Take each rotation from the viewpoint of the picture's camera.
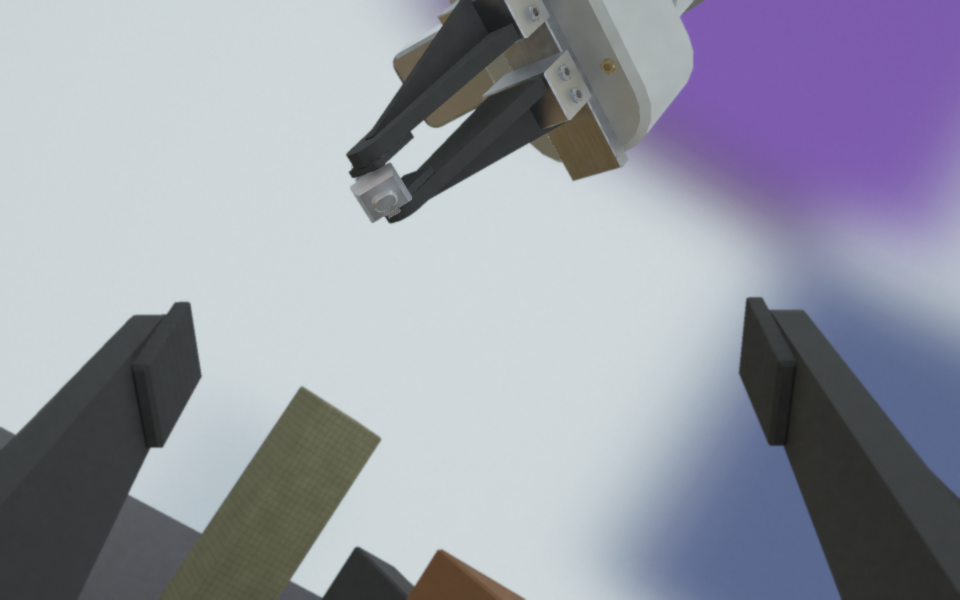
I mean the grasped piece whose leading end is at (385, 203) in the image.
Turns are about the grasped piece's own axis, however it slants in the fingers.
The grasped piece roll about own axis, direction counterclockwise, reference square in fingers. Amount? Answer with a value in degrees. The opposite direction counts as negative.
0
